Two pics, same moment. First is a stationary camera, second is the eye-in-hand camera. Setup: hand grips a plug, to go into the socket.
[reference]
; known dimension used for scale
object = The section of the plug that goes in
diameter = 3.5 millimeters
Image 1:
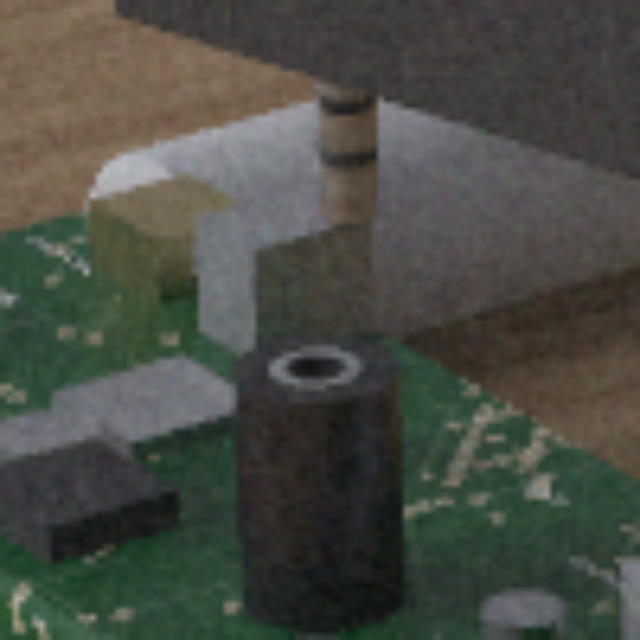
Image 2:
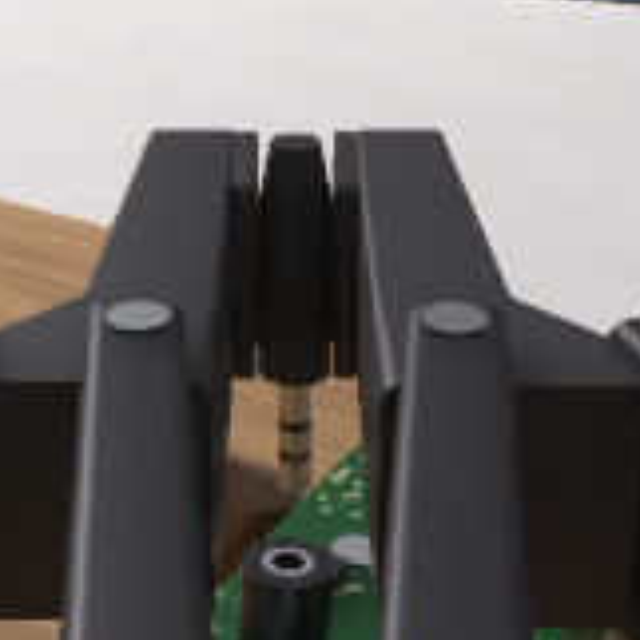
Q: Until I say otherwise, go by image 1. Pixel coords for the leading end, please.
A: [348, 218]

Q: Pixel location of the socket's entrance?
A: [316, 368]

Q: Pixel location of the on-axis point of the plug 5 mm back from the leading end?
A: [347, 142]

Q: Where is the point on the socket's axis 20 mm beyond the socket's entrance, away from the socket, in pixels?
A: [305, 55]

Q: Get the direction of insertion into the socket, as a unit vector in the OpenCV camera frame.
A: [0.02, 0.93, 0.37]

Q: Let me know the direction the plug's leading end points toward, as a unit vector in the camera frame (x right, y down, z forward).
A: [0.00, 0.89, 0.45]

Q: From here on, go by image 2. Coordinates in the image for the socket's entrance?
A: [288, 561]

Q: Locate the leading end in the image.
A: [294, 489]

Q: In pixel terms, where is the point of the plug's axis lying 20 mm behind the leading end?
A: [295, 314]

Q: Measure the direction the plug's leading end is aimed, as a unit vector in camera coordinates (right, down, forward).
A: [0.02, 0.93, 0.37]

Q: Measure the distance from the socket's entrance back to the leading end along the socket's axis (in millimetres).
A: 10

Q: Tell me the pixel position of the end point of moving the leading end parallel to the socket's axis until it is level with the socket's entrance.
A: [288, 575]

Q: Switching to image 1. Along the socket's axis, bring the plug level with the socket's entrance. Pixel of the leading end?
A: [353, 376]

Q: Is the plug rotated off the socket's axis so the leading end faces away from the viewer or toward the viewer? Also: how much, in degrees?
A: 5° away

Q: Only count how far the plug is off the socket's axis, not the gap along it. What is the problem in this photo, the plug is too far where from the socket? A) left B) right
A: B

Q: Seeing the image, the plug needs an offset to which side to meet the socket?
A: The left

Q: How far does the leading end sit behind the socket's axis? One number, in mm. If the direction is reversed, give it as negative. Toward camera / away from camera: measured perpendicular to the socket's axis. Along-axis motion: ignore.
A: -1

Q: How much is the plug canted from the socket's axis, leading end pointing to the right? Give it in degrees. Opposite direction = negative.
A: -1
